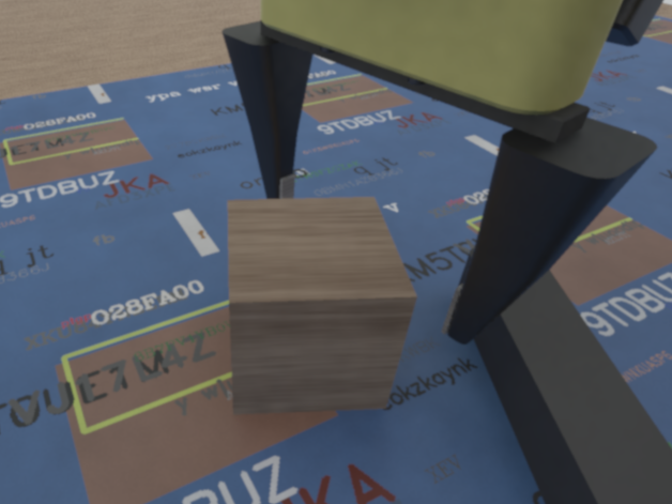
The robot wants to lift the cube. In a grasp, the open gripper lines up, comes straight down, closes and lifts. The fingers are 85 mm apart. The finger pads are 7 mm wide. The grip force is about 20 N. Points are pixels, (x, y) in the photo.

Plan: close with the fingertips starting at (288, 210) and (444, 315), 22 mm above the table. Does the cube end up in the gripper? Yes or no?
No
